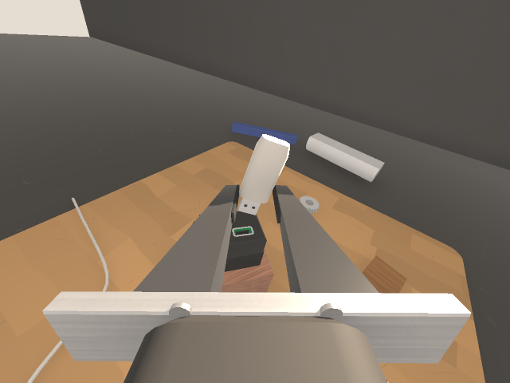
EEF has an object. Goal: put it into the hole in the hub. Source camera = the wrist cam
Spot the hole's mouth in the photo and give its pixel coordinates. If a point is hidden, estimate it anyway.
[243, 231]
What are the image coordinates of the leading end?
[246, 211]
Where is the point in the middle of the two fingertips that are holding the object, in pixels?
[256, 188]
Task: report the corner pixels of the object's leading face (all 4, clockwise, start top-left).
[238, 206], [255, 211], [255, 215], [237, 211]
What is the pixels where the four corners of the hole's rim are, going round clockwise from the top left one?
[233, 229], [250, 227], [252, 233], [235, 235]
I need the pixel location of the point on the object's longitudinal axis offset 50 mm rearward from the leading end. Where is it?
[276, 141]
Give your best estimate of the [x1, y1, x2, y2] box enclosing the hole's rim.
[233, 227, 252, 235]
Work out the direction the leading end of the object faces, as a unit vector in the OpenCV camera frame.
[-0.33, 0.79, 0.51]
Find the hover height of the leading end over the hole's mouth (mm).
20.2 mm
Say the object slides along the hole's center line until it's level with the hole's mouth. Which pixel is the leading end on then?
[242, 231]
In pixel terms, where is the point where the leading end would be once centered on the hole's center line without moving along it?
[246, 211]
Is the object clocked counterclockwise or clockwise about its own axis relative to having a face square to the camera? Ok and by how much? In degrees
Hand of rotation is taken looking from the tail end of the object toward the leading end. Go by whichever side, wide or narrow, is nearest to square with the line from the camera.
Counterclockwise, 13.8 degrees
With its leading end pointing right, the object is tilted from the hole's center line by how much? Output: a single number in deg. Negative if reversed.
-9.5
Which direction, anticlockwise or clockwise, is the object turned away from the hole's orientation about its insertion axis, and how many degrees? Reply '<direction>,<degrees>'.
clockwise,16.8
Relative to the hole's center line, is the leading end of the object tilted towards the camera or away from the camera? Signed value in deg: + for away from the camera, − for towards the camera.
-7.4
